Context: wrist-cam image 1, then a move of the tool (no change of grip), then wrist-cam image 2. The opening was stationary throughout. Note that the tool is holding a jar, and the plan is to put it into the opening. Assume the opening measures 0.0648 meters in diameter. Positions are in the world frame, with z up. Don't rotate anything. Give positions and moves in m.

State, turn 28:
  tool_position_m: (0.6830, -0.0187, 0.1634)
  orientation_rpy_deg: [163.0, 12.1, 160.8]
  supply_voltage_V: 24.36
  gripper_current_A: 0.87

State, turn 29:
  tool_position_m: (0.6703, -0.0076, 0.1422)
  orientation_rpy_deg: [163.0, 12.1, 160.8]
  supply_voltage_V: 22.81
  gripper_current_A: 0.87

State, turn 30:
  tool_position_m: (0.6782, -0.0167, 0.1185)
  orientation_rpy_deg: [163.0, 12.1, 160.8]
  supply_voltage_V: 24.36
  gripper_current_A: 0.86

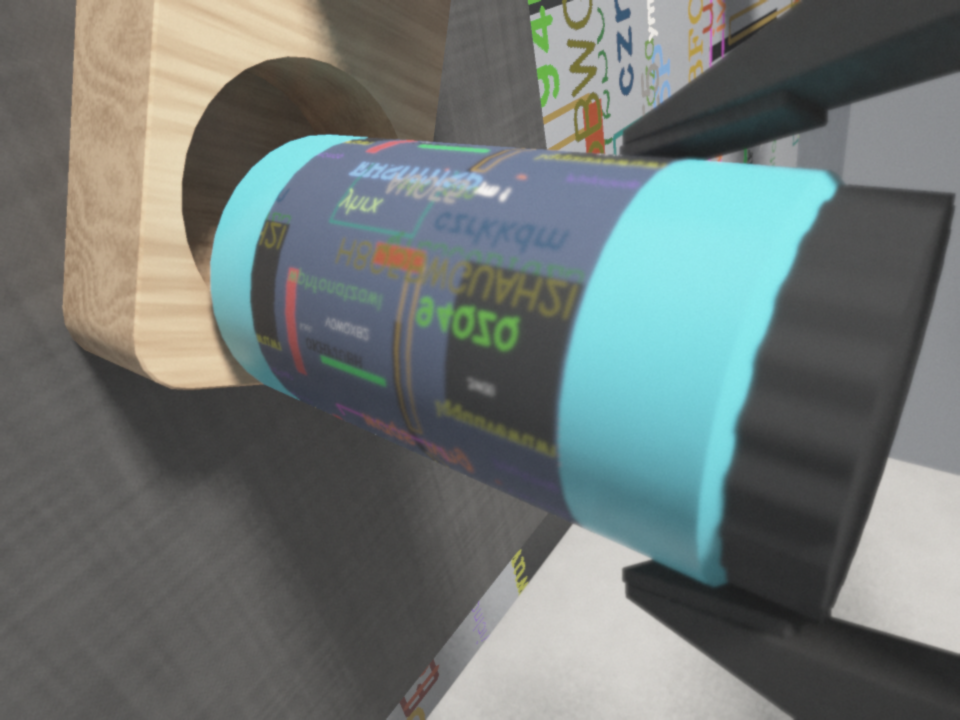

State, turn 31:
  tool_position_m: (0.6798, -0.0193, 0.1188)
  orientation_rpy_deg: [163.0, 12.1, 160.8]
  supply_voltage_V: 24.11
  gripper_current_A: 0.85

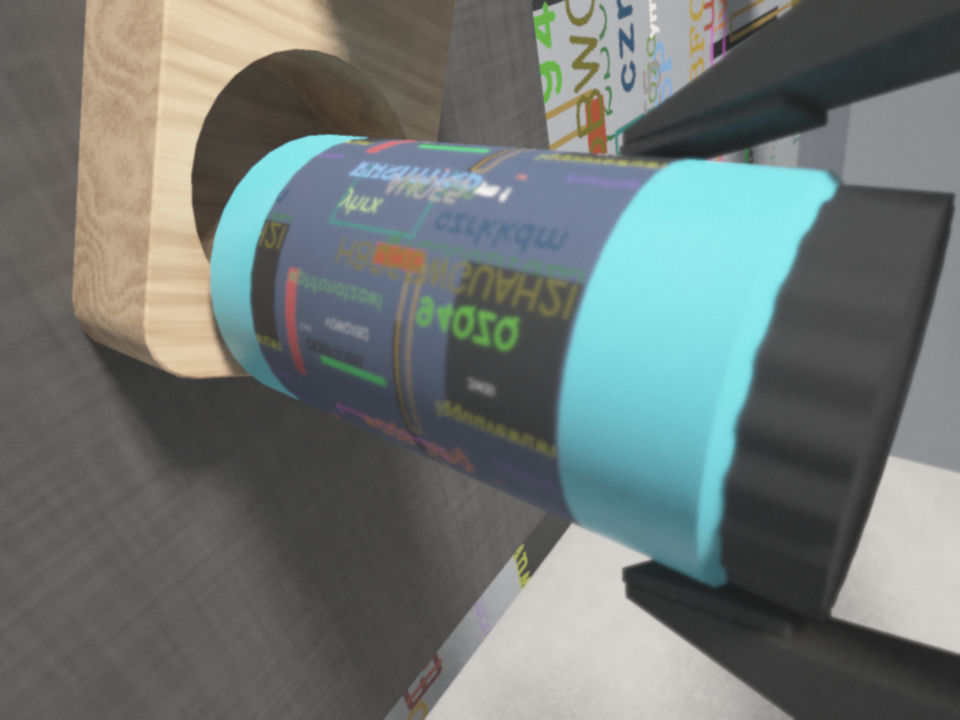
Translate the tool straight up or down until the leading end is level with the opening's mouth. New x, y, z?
(0.6798, -0.0193, 0.1160)
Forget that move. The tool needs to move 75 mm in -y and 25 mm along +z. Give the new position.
(0.6798, -0.0943, 0.1438)
